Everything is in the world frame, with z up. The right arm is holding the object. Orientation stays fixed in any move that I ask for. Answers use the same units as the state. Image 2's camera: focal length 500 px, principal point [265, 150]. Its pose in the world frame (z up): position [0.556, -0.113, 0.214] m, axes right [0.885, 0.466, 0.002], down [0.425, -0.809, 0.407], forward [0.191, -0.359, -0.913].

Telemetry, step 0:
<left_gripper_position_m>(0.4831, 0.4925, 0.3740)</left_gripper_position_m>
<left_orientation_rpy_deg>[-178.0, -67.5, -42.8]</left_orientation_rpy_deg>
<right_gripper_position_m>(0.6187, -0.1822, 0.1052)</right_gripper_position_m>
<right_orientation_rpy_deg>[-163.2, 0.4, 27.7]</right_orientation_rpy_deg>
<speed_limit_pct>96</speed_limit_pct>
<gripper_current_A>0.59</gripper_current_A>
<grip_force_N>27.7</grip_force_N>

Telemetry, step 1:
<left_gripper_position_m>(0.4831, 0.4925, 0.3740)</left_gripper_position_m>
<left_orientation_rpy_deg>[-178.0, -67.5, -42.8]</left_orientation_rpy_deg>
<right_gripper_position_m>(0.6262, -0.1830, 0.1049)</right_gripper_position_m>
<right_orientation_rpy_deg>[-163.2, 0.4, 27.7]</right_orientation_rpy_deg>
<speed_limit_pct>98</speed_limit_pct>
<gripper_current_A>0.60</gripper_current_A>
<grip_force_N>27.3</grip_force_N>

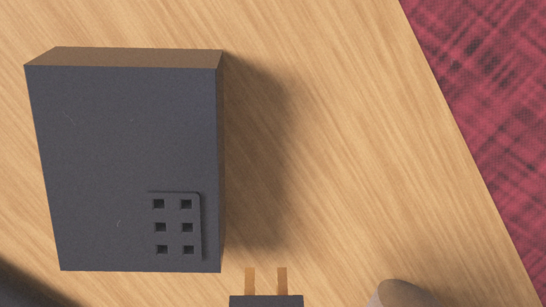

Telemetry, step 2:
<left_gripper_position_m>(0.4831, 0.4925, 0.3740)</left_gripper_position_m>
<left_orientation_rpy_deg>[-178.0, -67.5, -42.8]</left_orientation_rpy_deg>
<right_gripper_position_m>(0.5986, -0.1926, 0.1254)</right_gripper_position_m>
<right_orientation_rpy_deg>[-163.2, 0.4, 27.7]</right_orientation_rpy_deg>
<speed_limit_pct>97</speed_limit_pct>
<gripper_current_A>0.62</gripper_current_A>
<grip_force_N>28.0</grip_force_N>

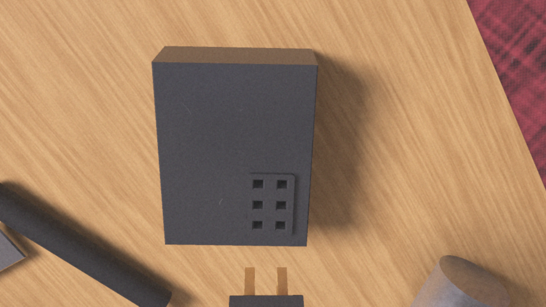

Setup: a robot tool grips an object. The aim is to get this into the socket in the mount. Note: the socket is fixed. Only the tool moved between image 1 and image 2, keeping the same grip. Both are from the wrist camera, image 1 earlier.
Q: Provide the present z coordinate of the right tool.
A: 0.1254
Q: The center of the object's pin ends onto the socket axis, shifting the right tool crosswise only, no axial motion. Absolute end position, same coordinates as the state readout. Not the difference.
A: (0.6000, -0.1918, 0.1254)
